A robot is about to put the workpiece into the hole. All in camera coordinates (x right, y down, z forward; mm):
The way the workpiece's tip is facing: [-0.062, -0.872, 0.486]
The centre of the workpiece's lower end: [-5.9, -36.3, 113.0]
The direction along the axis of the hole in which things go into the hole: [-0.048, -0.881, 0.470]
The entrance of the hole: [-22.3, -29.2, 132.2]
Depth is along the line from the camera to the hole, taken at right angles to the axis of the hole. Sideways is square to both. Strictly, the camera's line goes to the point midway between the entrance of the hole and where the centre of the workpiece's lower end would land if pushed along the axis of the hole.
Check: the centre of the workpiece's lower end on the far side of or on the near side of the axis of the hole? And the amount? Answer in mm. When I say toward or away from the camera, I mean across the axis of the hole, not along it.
near side, 21.9 mm

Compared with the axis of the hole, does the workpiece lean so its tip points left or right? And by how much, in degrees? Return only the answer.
left, 1°

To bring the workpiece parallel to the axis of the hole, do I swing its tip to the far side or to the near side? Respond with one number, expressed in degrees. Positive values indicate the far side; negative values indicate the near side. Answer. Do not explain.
-1

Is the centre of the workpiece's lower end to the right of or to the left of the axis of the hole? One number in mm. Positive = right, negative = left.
14.0
